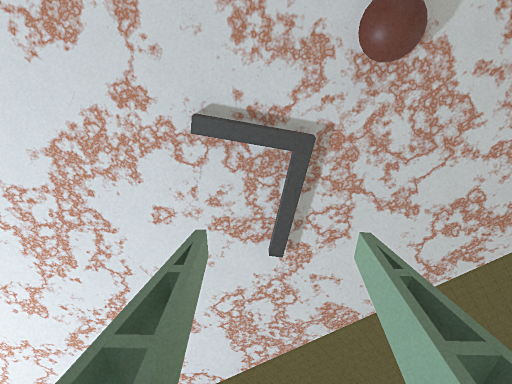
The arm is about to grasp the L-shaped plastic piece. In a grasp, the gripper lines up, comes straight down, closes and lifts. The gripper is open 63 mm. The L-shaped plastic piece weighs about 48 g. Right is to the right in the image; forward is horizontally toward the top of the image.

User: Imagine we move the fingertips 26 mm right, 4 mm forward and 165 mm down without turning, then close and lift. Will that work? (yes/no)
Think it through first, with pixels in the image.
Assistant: Open fingertips: [263, 135] and [329, 135]
Their height above the table: 3 mm
Way in: a finger hits the L-shaped plastic piece at [259, 130].
Answer: no
